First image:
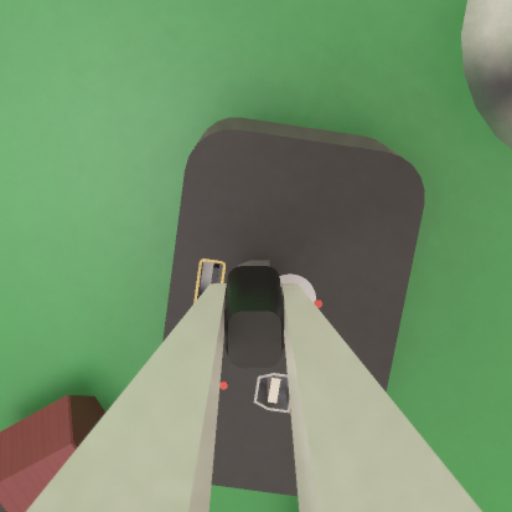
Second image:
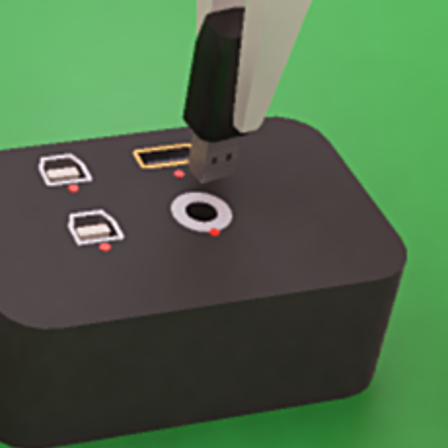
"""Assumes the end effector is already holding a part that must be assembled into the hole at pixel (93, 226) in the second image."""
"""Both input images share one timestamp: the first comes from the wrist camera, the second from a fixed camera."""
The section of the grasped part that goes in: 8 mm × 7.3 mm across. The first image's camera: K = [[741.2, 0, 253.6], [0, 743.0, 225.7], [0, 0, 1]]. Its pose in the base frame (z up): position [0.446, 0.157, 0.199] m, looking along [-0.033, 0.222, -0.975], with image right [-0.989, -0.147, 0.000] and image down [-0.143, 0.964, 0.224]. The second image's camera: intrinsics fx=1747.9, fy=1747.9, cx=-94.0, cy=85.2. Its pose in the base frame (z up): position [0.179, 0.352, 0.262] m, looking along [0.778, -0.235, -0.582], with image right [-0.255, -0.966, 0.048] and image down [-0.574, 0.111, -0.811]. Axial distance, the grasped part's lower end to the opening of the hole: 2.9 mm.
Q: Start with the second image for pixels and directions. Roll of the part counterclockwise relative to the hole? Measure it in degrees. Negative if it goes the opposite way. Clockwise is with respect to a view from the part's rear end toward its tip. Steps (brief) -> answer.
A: Across its tip, its midline runs from [192, 174] to [224, 165]
Matched to the hole, that would run from [190, 172] to [226, 167]
So it's rolled about 8° counterclockwise
Final answer: 8
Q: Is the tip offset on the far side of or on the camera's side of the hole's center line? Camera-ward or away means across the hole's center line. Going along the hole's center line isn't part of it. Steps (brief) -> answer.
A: The second image: tip at [208, 169], hole at [93, 226]
The first image: tip at [253, 276], hole at [274, 392]
Let g be the gap along the axis, d the offset away from the second image's camera, and s the offset to the right in the second image
s ≈ 21.3 mm
In the second image it looks 15.4 mm out along the axis: 0.77 g + 0.64 d - 0.02 s = 15.4
In the first image it looks -25.9 mm out along the axis: 0.43 g - 0.57 d - 0.7 s = -25.9
Solving: g = 2.8 mm, d = 21.4 mm
Final answer: Far side
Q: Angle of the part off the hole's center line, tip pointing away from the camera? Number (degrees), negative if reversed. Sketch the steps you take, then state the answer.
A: If it were straight, the part would be seen about 53° from end-on
It's seen about 52° from end-on
Its rear end leans 53 - 52 = 1° towards the camera, so its tip points away from the camera
Final answer: 1
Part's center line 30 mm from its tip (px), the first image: [254, 324]
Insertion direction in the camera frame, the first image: [0.00, -0.22, 0.97]
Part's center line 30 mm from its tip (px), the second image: [230, 53]
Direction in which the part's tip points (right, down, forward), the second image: [-0.04, 0.81, 0.59]
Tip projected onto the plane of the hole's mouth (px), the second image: [206, 180]
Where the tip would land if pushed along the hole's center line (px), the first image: [253, 273]
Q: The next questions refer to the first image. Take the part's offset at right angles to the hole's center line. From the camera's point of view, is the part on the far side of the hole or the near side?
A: The near side
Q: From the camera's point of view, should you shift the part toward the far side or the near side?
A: The far side
